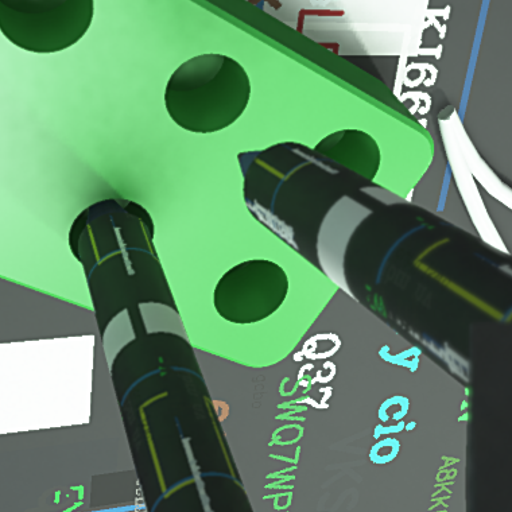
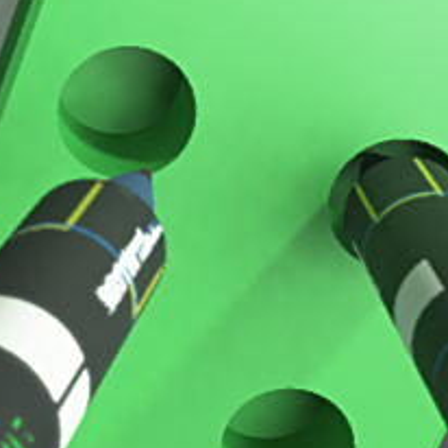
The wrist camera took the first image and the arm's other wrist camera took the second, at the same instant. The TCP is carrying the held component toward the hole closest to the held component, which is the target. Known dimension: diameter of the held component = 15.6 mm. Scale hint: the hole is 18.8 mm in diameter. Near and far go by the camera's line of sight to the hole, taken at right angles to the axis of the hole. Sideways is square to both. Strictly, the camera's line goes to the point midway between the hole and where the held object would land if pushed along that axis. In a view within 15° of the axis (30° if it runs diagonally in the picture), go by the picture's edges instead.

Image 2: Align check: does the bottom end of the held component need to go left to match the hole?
yes
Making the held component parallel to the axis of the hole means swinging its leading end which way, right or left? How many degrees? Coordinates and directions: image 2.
16° left
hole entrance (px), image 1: [208, 94]
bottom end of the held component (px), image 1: [240, 156]
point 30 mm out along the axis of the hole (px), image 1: [245, 159]
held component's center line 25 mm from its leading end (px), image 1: [285, 185]
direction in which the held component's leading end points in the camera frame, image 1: [-0.41, -0.20, 0.89]
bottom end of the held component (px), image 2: [145, 174]
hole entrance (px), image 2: [126, 113]
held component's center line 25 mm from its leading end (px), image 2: [94, 246]
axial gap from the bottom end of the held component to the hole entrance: 27 mm
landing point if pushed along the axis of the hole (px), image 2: [132, 112]
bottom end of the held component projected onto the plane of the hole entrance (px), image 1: [207, 97]
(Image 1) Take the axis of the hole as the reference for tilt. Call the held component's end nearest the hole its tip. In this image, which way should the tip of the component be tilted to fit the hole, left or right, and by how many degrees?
Right, 10 degrees
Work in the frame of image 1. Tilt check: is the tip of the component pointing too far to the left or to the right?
left
